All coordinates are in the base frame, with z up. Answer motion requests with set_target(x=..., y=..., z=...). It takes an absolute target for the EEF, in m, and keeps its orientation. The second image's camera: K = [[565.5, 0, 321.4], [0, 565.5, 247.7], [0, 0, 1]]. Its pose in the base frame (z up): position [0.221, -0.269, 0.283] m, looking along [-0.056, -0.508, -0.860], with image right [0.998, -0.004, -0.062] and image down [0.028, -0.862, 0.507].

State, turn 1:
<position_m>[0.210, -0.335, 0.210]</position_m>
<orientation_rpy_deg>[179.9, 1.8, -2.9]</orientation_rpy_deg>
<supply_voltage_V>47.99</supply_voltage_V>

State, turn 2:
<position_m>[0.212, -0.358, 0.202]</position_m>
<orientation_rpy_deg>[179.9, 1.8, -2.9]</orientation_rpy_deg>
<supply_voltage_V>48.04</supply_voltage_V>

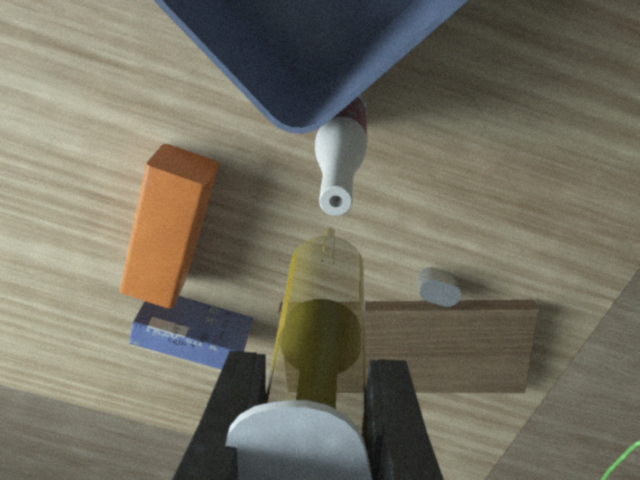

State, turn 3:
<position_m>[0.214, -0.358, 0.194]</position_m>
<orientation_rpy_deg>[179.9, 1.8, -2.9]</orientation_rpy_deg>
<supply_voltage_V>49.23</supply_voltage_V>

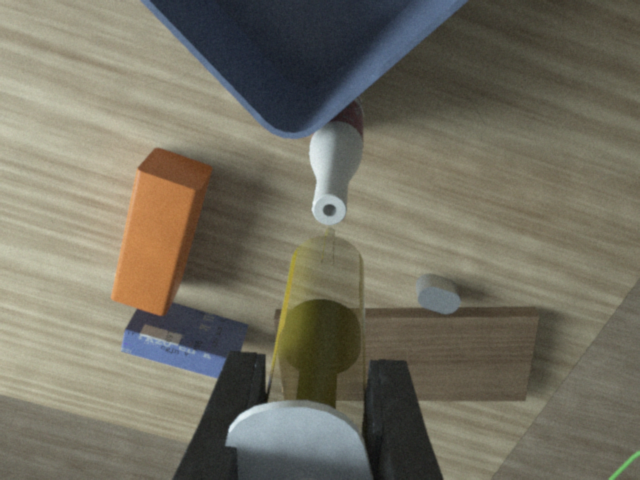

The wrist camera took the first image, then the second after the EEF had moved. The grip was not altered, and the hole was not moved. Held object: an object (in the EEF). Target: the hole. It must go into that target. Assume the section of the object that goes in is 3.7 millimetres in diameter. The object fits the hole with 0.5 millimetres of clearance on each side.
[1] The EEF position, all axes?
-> [0.214, -0.358, 0.194]
